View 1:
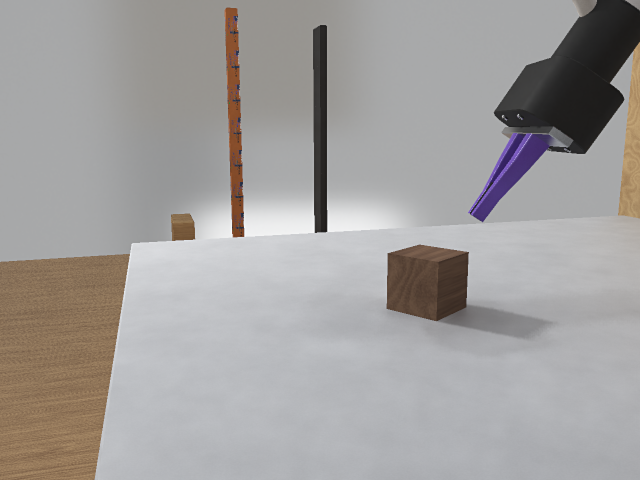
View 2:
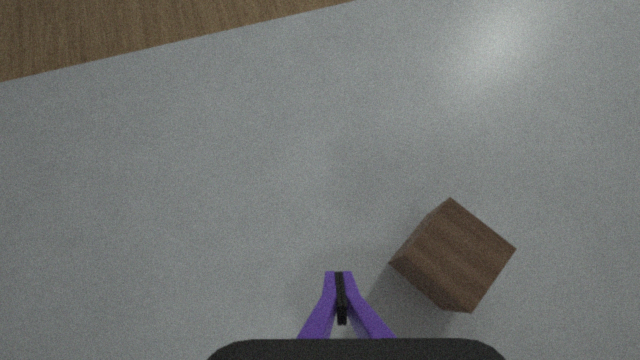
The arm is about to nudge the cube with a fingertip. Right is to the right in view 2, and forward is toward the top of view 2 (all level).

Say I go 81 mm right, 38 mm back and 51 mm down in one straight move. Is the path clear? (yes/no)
yes
